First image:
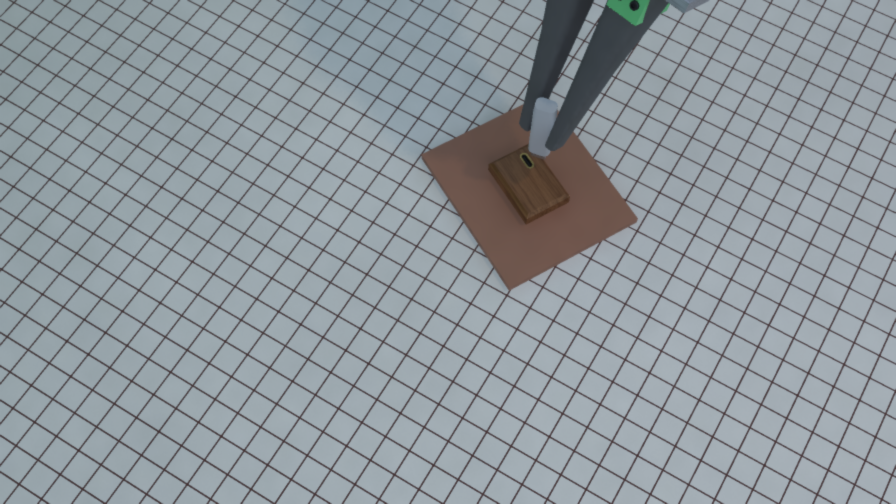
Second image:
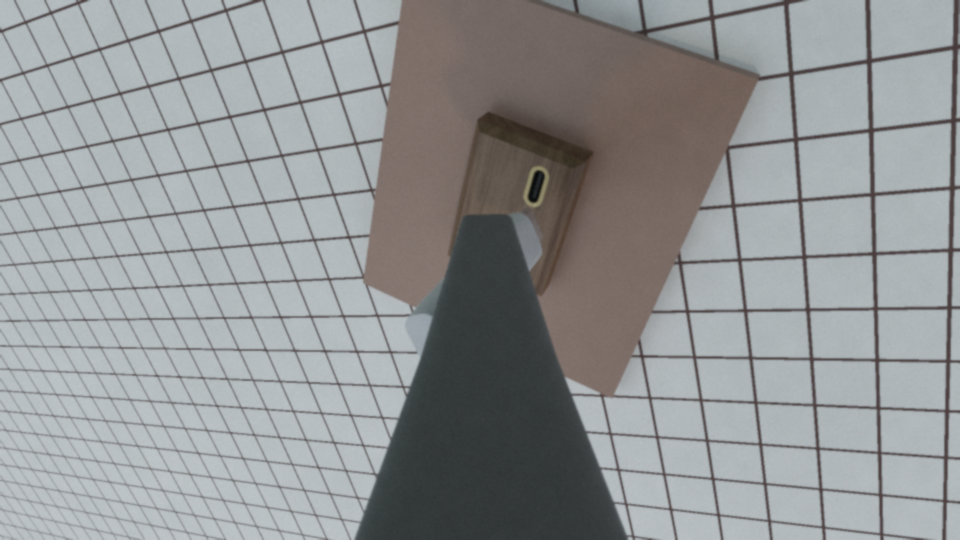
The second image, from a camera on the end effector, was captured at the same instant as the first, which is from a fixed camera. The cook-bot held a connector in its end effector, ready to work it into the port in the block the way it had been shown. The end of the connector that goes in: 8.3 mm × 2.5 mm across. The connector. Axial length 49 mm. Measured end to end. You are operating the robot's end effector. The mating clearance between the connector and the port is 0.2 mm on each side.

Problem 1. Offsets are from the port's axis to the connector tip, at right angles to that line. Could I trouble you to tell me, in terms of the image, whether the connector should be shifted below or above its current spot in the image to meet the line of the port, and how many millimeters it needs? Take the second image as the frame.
Above, 5.2 mm
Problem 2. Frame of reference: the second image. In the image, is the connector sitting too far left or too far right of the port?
Right
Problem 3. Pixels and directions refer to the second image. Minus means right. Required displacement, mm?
2.5 mm
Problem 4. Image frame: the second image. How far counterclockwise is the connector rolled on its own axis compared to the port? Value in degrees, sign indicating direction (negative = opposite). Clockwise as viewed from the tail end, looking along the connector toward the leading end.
39
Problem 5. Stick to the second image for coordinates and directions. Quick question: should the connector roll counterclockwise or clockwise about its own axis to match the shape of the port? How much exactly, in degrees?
clockwise, 39 degrees
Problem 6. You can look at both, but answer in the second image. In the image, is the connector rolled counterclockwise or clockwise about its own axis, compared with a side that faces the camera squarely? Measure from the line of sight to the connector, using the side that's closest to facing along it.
clockwise
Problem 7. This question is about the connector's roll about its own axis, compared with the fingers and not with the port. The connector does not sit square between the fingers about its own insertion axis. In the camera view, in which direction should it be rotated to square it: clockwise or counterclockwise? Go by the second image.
Clockwise
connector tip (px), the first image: (538, 155)
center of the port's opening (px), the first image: (527, 160)
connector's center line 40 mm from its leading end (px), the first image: (544, 115)
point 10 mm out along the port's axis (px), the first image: (528, 150)
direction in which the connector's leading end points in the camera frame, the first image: [0.00, 0.43, 0.90]
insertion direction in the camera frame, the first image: [-0.01, 0.44, 0.90]
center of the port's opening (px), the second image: (536, 186)
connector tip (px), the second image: (533, 223)
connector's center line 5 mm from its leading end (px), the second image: (524, 233)
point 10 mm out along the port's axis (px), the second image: (520, 203)
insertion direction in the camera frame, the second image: [0.40, -0.47, 0.79]
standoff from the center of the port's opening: 8.5 mm
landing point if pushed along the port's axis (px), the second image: (545, 208)
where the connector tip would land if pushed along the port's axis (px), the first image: (537, 163)
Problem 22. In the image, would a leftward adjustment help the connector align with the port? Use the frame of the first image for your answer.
Yes
